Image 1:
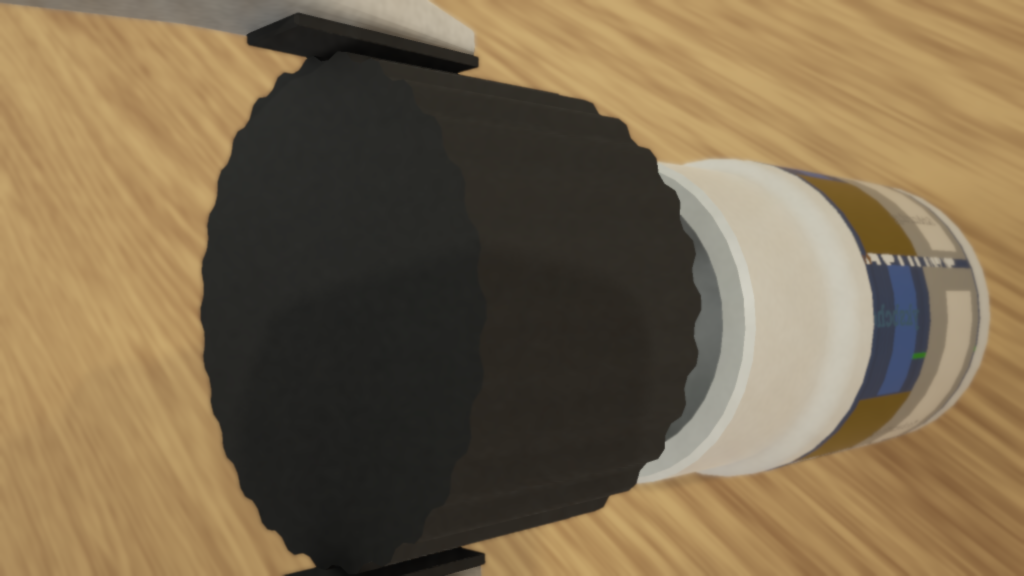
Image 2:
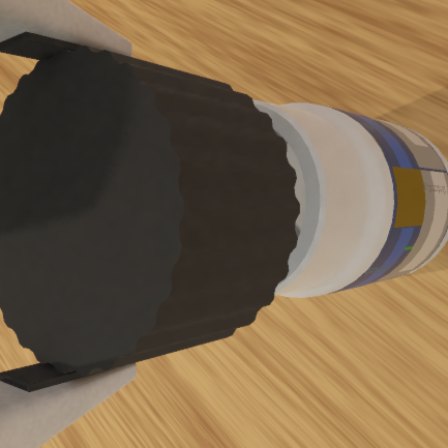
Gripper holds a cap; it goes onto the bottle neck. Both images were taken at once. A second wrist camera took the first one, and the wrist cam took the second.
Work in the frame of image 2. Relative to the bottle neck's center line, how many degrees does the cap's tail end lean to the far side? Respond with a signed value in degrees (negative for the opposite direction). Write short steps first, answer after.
Leading end at (182, 209)
20 mm back along its center line: (85, 209)
If it were straight, that would be at (83, 210)
The difference has a component of 1.7 px to the near side
At about 4.65 px/mm, that's 1.7 / 4.65 = 0.4 mm
Its tail end leans asin(0.4 / 20) = 1° that way, so its leading end points to the far side
Answer: -1
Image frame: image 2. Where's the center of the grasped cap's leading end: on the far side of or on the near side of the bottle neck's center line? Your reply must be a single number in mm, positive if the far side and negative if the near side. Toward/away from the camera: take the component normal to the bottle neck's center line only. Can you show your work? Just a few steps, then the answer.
Image 2: leading end at (182, 209), bottle neck at (231, 199)
Image 1: leading end at (525, 306), bottle neck at (607, 320)
Let g be the gap along the axis, d the offset away from image 2's camera, and s the offset downward in image 2
s ≈ 1.7 mm
In image 2 it looks 7.8 mm out along the axis: 0.6 g + 0.8 d - 0.01 s = 7.8
In image 1 it looks 8.1 mm out along the axis: 0.64 g - 0.77 d - 0.03 s = 8.1
Solving: g = 12.9 mm, d = 0.1 mm
Answer: 0.1
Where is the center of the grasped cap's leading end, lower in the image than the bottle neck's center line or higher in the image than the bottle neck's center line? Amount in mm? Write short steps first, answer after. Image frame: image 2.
Leading end at (182, 209), bottle neck at (231, 199)
Gap along the axis ≈ 13.0 mm
Pushed straight on, it lands at (230, 209)
Its miss has a component of 9.8 px toward the bottom of the picture
Scale that way ≈ 5.66 px/mm
Offset = 9.8 / 5.66 = 1.7 mm
Answer: lower, 1.7 mm
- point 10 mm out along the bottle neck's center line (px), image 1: (545, 322)
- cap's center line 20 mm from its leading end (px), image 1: (356, 311)
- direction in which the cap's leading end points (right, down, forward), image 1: [0.72, -0.01, 0.69]
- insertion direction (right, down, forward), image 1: [0.71, 0.00, 0.70]
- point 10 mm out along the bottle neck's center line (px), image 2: (194, 199)
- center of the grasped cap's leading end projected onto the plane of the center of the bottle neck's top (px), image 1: (608, 304)
